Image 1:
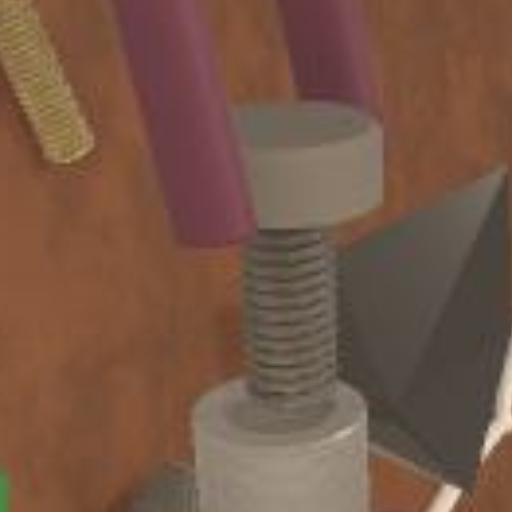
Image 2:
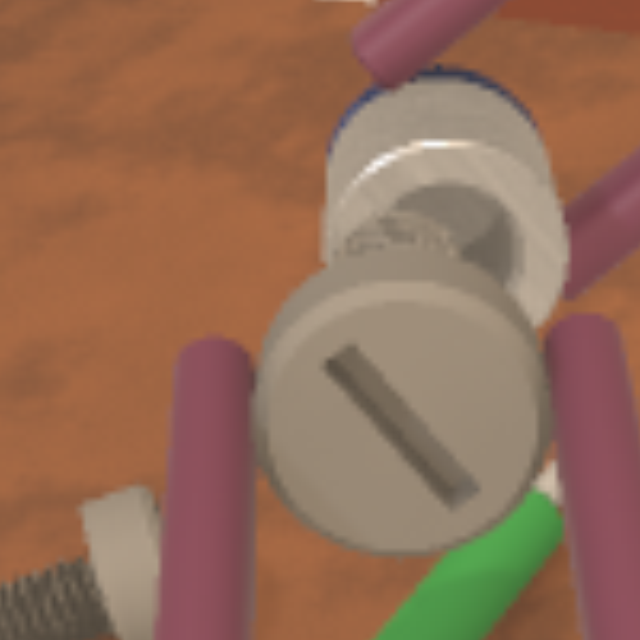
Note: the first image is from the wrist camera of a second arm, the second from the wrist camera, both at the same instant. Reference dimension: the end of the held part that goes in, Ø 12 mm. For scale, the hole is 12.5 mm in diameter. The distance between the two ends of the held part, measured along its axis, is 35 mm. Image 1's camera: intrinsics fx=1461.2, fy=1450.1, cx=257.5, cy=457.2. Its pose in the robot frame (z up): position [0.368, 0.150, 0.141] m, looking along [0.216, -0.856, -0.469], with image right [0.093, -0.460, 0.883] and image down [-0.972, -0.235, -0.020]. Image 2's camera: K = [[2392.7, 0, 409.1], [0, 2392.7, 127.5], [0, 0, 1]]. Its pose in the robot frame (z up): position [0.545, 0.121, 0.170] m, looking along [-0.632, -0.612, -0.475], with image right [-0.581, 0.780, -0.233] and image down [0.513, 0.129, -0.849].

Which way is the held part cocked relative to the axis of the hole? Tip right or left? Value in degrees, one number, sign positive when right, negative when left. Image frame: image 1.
-2

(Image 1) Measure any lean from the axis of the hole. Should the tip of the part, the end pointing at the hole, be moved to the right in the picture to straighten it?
Yes

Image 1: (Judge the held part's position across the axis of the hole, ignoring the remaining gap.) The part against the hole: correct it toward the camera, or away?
toward the camera

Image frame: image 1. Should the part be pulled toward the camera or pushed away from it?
pulled

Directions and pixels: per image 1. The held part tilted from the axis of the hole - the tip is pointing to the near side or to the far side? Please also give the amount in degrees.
0°

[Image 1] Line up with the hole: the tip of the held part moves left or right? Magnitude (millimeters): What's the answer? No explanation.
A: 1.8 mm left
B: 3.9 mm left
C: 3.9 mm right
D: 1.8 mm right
A

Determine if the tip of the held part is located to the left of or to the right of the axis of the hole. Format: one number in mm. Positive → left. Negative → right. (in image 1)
-1.8

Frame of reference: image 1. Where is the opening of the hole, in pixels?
(278, 407)

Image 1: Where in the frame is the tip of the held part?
(291, 390)

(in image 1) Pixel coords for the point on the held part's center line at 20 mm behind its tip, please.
(287, 242)

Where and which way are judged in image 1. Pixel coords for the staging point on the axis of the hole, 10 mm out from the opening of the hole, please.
(274, 335)

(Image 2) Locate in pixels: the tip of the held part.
(398, 271)

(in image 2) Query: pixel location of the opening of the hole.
(446, 257)

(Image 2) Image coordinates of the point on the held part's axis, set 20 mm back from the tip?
(400, 355)

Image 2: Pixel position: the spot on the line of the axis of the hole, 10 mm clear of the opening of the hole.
(452, 299)

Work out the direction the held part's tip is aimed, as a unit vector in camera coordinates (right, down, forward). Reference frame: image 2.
[-0.01, -0.28, 0.96]

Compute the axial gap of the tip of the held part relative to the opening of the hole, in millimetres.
0.3

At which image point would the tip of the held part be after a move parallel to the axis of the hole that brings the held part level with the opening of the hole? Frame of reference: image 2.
(398, 270)

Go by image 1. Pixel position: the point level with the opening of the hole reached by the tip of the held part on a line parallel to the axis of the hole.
(291, 392)

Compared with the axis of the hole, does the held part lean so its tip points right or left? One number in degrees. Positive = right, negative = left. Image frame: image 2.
1
